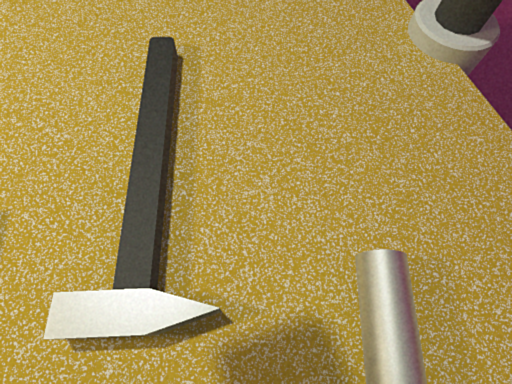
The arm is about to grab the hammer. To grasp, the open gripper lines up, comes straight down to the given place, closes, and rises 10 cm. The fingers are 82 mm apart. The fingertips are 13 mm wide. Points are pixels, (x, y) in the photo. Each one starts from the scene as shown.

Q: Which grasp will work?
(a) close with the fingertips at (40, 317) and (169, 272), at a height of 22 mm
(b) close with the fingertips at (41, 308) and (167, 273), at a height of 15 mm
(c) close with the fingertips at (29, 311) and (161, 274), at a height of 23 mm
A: (b)

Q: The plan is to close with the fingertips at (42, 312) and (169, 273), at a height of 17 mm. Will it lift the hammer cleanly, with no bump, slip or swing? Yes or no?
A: Yes

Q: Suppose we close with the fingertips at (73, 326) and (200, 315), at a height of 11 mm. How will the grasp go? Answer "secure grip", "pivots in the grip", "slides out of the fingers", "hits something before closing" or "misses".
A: hits something before closing

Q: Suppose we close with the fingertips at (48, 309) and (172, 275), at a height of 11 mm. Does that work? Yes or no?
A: Yes

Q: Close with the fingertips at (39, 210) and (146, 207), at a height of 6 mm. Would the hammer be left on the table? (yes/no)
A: yes

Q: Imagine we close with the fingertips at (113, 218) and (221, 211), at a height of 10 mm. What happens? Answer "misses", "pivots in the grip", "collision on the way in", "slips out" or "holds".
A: pivots in the grip

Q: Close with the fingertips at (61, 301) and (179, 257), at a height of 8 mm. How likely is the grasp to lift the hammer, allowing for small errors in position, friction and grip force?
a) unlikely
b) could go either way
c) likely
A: b

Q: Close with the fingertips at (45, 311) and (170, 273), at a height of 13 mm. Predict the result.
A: It's held firmly, and lifts cleanly.

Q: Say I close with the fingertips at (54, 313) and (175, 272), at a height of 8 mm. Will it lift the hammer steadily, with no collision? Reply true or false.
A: true

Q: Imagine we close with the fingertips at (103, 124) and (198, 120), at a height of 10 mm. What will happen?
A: It swings in the fingers, since they grip too far from its center of mass.

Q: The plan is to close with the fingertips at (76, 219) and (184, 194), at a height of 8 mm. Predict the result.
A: It swings in the fingers, since they grip too far from its center of mass.
